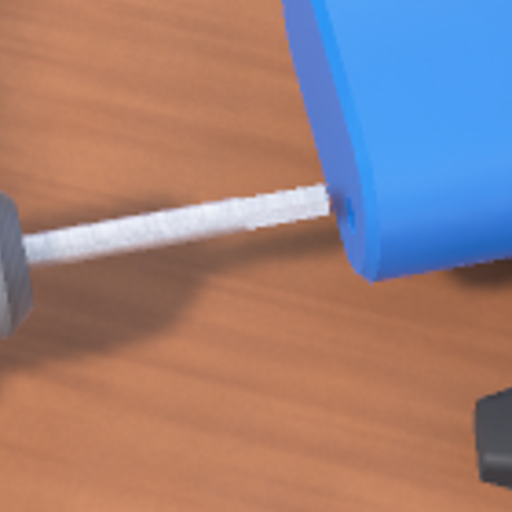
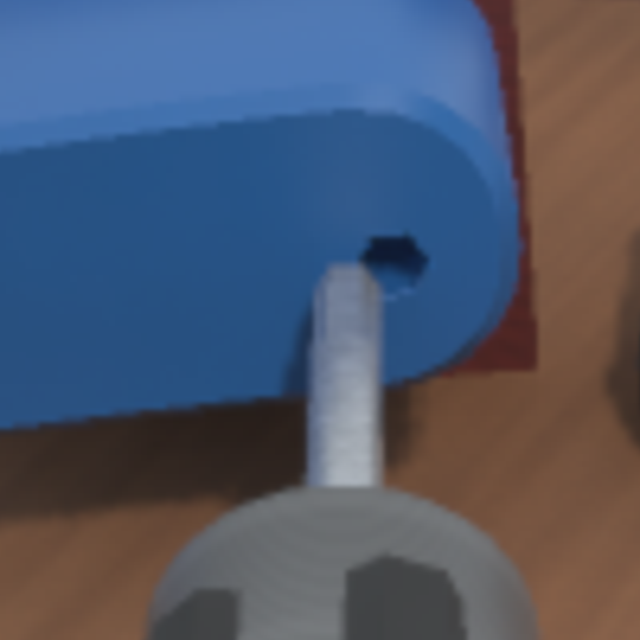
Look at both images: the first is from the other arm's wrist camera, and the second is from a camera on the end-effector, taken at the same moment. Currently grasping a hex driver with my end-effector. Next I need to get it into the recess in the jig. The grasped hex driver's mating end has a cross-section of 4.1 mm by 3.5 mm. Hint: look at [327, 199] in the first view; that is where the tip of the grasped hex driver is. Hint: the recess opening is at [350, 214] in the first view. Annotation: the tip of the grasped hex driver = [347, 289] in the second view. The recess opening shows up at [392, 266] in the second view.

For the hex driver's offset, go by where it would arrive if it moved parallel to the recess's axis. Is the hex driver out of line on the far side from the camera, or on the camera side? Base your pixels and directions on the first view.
On the far side from the camera, 1.7 mm.
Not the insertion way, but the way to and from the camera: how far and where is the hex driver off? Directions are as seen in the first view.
1.7 mm too far from the camera
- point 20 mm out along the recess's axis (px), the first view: [181, 245]
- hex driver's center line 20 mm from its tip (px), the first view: [158, 229]
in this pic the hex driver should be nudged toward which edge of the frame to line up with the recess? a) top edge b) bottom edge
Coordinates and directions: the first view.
b
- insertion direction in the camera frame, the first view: [0.98, -0.18, 0.07]
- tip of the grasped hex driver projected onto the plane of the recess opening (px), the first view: [344, 196]
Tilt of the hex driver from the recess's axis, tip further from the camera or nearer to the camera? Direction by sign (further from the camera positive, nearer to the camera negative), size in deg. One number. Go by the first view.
0
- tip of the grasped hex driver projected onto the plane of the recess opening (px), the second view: [348, 274]
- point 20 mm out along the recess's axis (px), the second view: [395, 423]
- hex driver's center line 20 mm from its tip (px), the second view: [344, 451]
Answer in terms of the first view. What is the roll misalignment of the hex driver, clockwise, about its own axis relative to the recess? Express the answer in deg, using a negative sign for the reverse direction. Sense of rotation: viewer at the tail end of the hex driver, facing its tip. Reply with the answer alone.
2
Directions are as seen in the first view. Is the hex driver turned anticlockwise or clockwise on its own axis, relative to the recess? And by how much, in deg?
clockwise, 2°
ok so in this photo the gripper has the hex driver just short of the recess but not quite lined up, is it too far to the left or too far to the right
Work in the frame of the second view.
too far to the left
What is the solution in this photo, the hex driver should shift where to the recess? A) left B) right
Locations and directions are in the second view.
B
